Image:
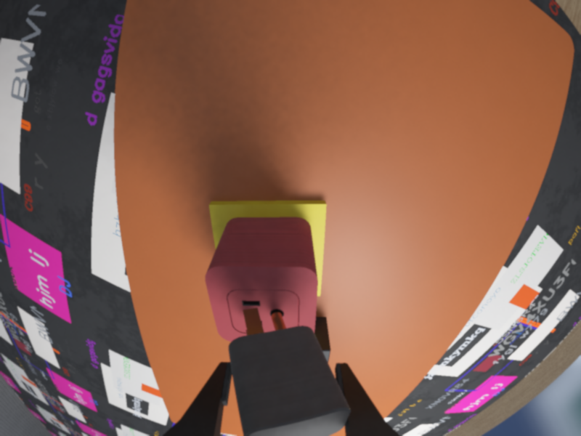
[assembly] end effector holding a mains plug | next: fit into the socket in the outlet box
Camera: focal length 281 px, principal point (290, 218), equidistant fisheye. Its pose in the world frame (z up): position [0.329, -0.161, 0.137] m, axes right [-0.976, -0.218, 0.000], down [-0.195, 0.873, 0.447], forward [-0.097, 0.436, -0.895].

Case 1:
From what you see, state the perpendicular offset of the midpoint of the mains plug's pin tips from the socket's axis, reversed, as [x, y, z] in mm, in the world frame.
[-0.2, 0.7, 0.0]

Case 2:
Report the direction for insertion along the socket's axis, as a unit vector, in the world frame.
[0.00, 0.00, -1.00]

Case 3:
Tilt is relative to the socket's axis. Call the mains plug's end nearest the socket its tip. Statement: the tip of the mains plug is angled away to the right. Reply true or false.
false

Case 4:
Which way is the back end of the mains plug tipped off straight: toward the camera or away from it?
The back end is tipped toward the camera.

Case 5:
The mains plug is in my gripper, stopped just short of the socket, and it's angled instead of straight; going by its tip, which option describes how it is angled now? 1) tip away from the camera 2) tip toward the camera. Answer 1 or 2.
1

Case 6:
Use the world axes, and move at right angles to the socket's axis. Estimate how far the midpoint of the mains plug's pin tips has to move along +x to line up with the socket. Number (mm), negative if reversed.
-0.2

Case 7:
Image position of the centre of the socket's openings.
(263, 313)

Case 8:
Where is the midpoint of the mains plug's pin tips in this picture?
(263, 317)

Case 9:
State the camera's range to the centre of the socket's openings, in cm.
12.8 cm

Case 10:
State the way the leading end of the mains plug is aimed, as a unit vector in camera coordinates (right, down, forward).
[-0.26, -0.42, 0.87]

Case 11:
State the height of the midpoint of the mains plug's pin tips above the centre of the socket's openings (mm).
3.3 mm

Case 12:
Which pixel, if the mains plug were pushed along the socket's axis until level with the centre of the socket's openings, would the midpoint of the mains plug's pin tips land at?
(263, 312)

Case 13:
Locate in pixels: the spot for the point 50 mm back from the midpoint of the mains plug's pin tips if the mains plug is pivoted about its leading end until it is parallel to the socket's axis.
(252, 424)
